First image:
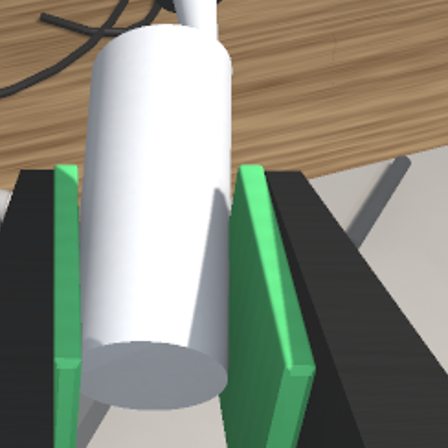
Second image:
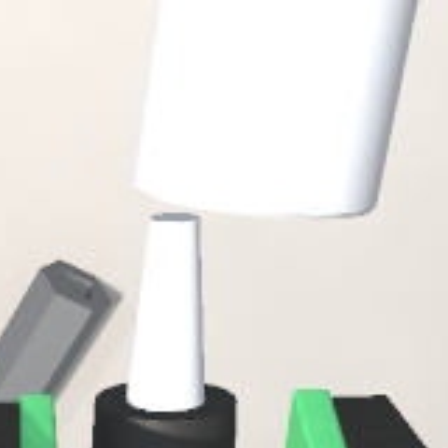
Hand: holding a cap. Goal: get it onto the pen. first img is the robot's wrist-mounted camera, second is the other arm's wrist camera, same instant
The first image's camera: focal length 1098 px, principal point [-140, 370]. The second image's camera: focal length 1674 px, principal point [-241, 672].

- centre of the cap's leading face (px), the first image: [160, 70]
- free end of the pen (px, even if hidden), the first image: [203, 61]
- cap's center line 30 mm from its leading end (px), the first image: [146, 377]
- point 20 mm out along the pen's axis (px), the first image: [227, 250]
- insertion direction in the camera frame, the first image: [0.05, -0.88, 0.47]
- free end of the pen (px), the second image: [174, 217]
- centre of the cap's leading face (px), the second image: [251, 198]
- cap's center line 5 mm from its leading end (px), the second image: [269, 93]
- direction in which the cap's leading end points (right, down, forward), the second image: [-0.05, 0.91, 0.42]
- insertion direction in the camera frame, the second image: [0.06, 0.90, 0.44]
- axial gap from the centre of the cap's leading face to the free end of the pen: 0.8 mm
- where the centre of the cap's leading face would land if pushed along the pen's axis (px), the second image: [249, 214]
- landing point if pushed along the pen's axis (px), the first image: [159, 63]
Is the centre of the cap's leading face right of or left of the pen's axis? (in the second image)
right
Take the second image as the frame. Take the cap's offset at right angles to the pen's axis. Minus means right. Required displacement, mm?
3.6 mm
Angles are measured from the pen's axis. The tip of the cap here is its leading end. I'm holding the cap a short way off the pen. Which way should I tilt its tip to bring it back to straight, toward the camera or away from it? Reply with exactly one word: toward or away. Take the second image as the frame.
away
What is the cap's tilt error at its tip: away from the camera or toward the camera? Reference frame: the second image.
The tip is off by 3° toward the camera.
